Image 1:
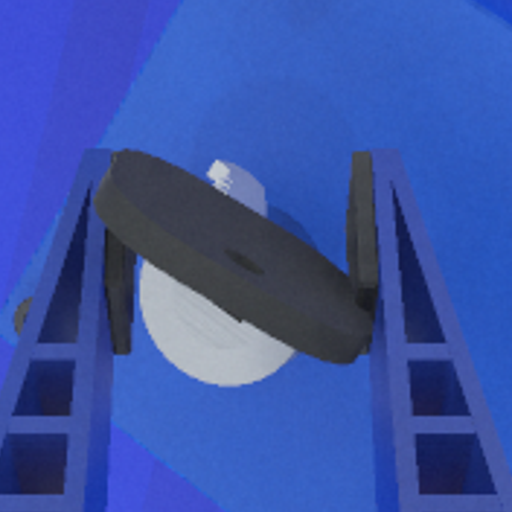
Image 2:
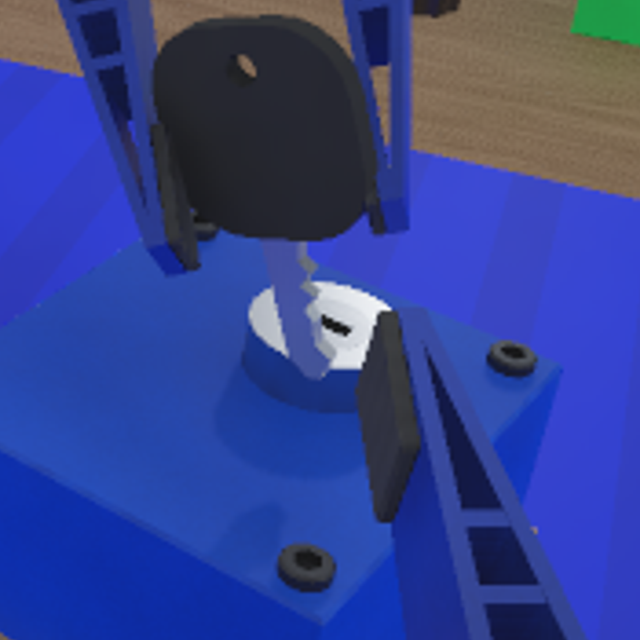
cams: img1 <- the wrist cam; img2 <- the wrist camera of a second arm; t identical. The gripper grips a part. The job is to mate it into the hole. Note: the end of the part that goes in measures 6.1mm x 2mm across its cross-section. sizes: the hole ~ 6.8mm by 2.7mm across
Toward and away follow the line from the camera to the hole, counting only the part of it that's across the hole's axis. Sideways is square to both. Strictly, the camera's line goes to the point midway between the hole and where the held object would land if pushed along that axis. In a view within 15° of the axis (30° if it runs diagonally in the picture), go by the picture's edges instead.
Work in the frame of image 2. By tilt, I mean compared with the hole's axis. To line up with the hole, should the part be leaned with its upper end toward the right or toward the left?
Its upper end should be leaned toward the right.

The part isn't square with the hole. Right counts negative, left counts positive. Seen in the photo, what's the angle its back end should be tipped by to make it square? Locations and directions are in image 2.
-21°

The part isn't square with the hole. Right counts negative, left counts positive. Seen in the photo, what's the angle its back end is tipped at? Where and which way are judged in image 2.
21°

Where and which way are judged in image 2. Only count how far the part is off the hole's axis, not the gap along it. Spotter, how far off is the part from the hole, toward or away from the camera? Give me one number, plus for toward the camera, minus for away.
+13.9 mm

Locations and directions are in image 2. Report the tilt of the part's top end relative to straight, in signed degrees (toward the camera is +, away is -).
-3°

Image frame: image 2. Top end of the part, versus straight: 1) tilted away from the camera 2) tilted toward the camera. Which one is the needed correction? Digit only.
2

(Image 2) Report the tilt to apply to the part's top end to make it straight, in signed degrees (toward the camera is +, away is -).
+3°

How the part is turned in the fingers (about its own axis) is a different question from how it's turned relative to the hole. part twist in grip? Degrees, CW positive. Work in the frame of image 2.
+32°

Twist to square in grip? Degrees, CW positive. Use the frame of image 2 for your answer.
-32°

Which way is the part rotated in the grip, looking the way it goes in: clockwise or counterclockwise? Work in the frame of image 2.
clockwise
